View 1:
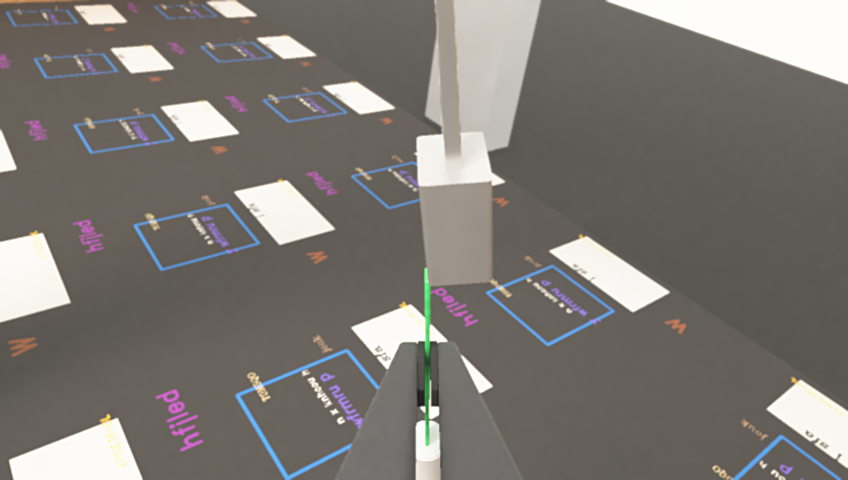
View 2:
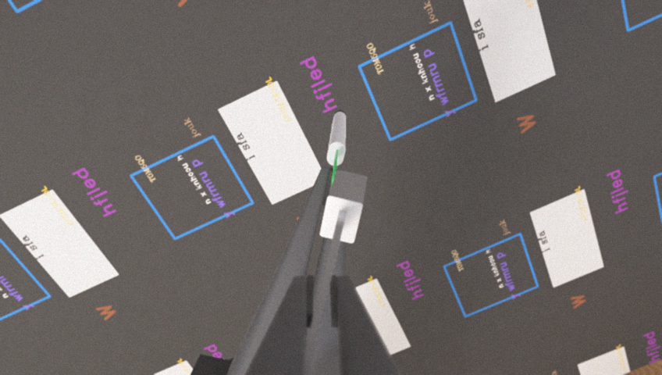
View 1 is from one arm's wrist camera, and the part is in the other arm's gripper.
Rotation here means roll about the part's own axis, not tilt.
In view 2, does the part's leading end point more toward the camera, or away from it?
Away

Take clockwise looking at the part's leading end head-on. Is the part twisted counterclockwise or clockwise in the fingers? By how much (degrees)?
Counterclockwise, 9.9°

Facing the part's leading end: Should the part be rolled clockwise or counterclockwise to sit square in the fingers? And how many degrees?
Clockwise, 9.9°

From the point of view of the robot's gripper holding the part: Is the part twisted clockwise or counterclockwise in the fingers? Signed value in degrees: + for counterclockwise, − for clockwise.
-9.9
